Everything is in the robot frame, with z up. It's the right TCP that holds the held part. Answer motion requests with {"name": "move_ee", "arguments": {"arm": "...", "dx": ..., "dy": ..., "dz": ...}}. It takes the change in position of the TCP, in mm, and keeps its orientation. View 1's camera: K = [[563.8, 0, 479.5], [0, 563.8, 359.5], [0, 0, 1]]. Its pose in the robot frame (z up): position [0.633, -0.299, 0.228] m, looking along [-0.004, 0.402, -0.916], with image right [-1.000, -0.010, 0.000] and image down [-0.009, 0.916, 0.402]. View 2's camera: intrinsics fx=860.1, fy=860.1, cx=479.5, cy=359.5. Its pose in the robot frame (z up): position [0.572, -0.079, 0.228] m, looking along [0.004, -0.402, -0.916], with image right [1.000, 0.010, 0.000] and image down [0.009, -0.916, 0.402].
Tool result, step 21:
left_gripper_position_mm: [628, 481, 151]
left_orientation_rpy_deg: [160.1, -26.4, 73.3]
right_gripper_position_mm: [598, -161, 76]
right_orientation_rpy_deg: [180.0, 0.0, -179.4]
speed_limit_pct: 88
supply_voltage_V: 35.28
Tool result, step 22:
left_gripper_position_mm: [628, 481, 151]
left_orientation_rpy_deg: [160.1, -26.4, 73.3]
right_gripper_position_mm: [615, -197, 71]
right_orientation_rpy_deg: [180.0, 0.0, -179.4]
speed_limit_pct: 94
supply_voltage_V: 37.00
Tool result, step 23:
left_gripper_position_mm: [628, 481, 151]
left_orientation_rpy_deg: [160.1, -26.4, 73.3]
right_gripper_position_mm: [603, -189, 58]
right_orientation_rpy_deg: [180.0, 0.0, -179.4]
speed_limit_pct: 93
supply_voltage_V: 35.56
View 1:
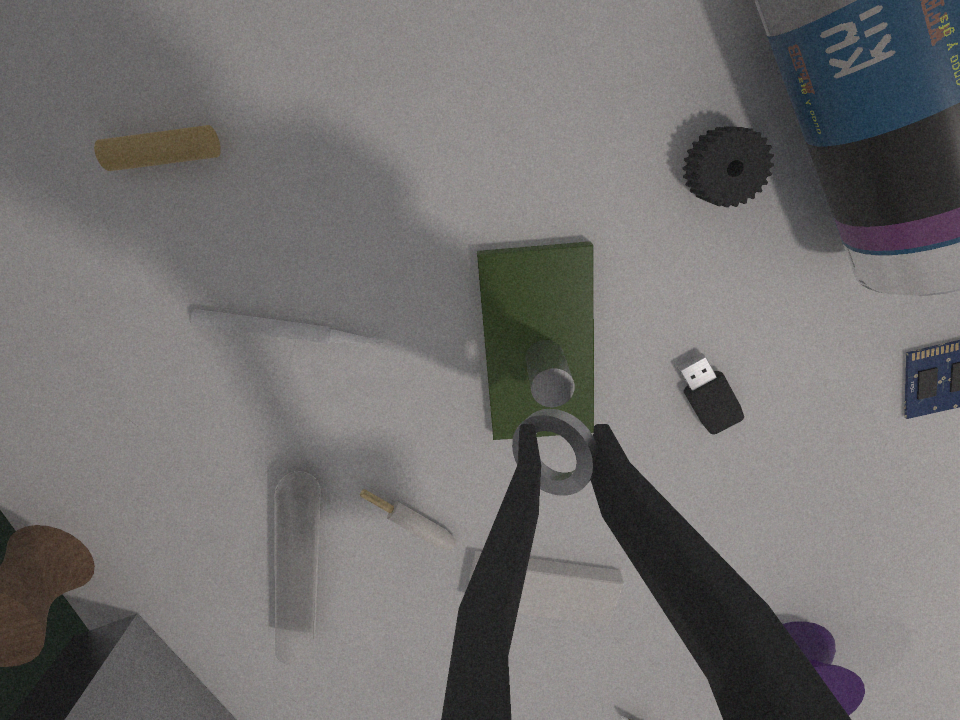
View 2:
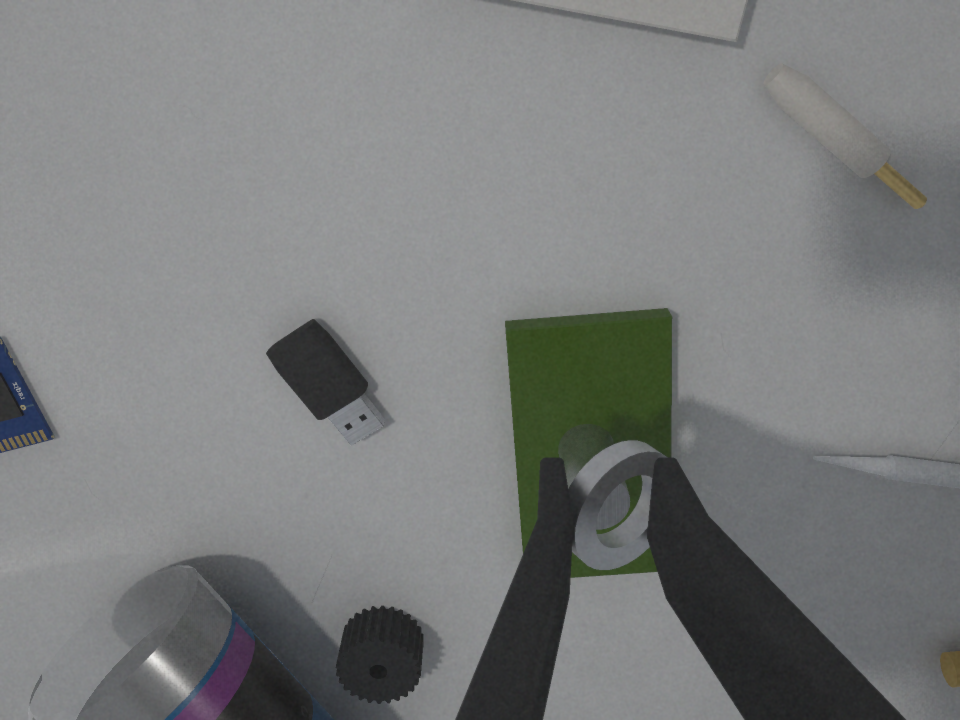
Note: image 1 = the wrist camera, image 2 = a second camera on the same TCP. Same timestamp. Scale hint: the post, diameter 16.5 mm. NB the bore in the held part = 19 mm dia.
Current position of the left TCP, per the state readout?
[628, 481, 151]

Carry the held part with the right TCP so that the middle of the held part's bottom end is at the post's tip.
{"name": "move_ee", "arguments": {"arm": "right", "dx": 0, "dy": -14, "dz": -20}}

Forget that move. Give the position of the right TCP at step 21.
[598, -161, 76]

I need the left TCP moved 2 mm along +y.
{"name": "move_ee", "arguments": {"arm": "left", "dx": 0, "dy": 2, "dz": 0}}
